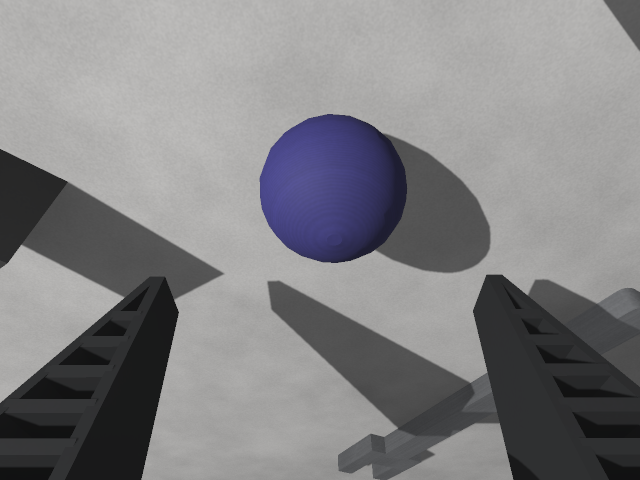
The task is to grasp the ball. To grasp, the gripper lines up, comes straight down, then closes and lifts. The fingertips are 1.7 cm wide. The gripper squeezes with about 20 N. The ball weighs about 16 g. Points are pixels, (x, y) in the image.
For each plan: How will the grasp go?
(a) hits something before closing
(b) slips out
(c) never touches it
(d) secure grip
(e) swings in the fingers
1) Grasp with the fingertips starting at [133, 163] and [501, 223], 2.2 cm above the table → d
